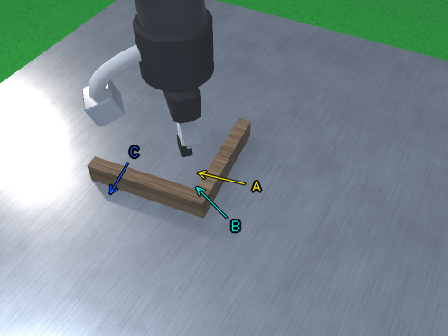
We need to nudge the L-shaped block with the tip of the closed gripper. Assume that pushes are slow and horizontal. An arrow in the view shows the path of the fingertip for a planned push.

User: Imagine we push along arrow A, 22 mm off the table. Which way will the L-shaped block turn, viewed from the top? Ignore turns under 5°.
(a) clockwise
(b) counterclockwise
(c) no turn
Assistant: c
